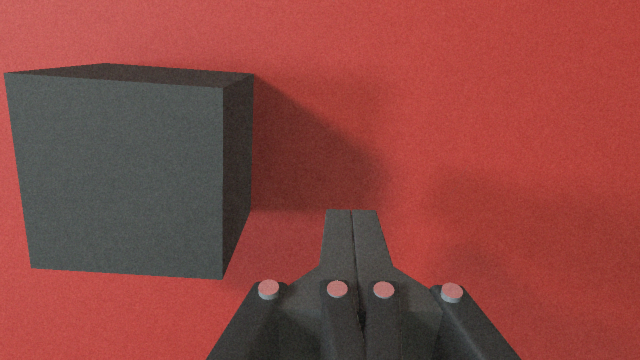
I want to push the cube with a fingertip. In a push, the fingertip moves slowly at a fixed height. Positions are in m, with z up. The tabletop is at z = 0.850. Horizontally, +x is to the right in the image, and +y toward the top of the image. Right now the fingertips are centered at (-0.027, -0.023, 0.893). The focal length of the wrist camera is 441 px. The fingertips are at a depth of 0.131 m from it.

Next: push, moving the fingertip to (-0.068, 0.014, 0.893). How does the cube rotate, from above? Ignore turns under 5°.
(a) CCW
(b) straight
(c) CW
a
